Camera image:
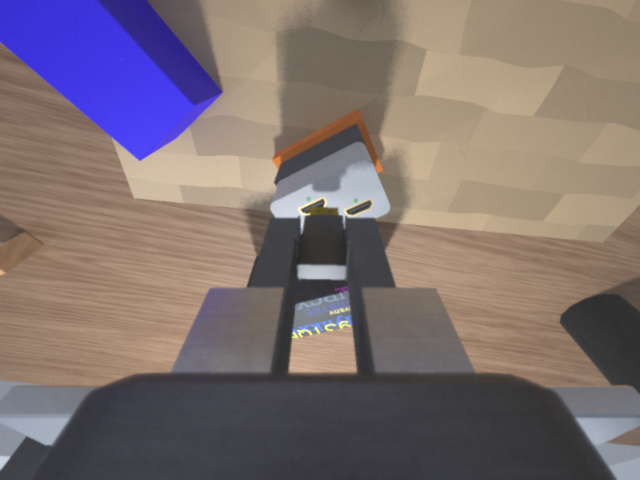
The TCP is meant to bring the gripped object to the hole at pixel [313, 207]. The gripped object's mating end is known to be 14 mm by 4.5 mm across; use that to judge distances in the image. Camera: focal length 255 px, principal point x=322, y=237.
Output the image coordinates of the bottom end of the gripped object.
x=324, y=210

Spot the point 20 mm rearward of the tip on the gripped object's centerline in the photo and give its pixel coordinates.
x=323, y=234

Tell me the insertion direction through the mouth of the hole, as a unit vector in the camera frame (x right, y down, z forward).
[0.00, -0.60, 0.80]

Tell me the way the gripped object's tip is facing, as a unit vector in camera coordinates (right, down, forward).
[0.03, -0.60, 0.80]

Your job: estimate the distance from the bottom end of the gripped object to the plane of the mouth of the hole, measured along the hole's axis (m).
0.008 m

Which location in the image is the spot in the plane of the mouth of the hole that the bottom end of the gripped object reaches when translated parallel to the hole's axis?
x=324, y=203

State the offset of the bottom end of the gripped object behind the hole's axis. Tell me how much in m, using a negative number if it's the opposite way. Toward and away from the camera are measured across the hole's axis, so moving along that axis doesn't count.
-0.003

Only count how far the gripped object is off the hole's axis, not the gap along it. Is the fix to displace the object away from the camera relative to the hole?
Yes

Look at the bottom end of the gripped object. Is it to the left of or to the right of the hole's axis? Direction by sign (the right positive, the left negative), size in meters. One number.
+0.006

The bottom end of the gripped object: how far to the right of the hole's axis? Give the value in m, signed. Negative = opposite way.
+0.006

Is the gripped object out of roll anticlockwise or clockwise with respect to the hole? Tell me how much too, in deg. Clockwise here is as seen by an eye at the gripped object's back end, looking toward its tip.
Clockwise, 27°

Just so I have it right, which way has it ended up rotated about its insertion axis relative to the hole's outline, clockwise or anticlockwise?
Clockwise
